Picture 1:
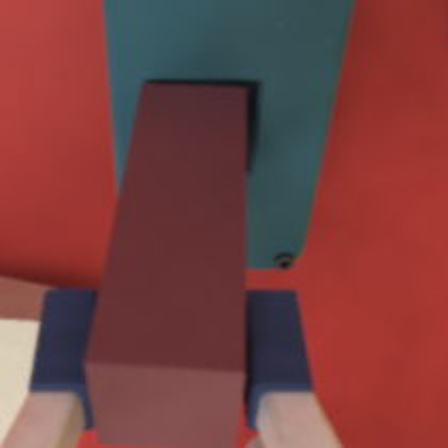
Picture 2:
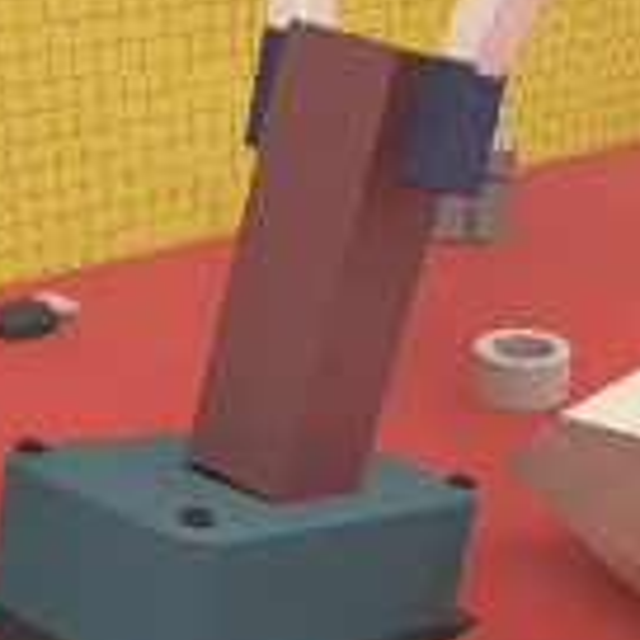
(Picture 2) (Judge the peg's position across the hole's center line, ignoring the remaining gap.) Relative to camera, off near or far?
Near
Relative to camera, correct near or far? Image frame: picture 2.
Far
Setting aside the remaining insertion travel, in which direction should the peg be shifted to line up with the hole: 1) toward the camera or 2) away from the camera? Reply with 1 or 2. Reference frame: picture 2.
2
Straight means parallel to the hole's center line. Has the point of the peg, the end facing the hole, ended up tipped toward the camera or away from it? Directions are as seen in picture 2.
Away from it
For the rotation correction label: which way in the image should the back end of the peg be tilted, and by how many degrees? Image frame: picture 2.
Left, 3°
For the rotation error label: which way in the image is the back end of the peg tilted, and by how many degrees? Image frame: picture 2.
Right, 3°
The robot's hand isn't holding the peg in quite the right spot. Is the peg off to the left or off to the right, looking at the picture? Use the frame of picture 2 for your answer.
It's off to the right.
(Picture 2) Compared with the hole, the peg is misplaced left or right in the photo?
Right
